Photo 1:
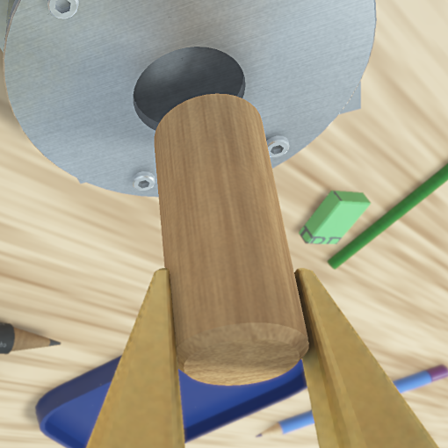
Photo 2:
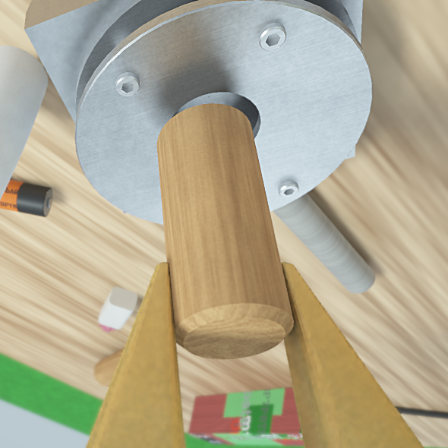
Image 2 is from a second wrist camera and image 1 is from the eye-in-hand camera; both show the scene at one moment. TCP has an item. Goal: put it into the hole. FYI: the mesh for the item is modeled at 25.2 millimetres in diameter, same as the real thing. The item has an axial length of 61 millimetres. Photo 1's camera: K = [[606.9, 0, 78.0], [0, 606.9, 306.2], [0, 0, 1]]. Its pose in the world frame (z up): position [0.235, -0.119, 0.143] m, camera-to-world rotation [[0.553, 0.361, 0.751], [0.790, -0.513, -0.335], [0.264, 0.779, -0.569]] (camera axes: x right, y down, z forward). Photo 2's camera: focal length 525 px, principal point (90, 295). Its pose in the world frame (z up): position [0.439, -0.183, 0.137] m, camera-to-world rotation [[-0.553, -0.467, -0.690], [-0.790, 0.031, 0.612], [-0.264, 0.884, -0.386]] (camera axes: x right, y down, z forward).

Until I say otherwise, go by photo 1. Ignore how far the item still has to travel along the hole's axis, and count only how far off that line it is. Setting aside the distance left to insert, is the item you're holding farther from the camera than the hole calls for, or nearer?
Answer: Farther
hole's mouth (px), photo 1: (188, 94)
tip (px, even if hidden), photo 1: (206, 130)
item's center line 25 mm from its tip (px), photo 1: (218, 213)
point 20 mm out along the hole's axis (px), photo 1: (196, 157)
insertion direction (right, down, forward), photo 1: [0.00, -0.87, 0.50]
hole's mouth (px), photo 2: (212, 130)
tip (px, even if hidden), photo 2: (203, 136)
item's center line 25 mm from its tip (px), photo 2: (213, 208)
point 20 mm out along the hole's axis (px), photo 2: (221, 183)
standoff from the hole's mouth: 7.0 mm
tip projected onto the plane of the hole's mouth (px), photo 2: (200, 118)
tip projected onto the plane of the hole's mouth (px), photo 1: (203, 109)
